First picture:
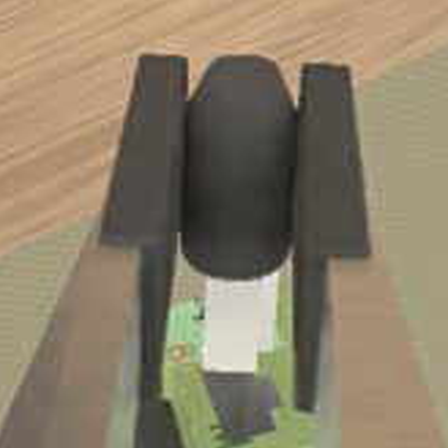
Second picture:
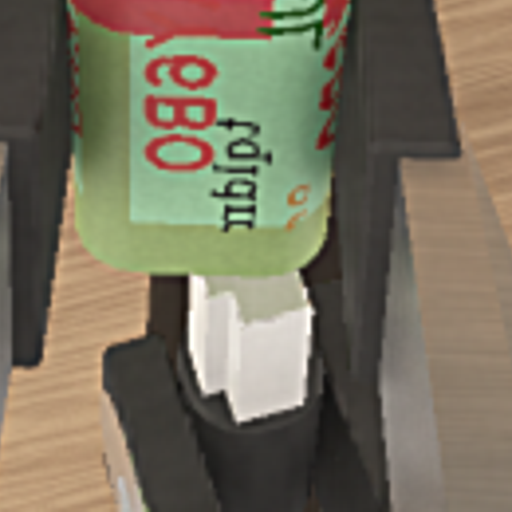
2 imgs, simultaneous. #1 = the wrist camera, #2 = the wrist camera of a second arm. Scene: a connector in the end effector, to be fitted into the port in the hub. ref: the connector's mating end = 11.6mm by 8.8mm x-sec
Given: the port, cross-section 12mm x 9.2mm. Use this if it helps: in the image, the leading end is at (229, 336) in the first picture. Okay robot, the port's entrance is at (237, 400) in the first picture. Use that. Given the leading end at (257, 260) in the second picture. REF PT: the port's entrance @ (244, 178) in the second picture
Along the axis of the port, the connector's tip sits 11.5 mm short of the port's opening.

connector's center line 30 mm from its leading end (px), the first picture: (240, 144)
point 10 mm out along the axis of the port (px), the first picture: (241, 343)
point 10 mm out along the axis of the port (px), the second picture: (240, 250)
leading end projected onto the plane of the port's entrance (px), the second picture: (262, 178)
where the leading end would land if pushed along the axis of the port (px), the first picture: (226, 402)
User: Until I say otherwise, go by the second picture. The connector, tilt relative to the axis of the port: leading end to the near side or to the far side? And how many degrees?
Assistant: 0 degrees
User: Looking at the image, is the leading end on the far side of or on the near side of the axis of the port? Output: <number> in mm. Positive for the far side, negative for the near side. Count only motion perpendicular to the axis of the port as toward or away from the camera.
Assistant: 0
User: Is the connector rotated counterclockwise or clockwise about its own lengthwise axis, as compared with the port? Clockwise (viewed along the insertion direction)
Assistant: clockwise
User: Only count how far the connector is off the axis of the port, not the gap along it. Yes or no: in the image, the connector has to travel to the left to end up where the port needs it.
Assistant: Yes
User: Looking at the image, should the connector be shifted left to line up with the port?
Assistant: Yes
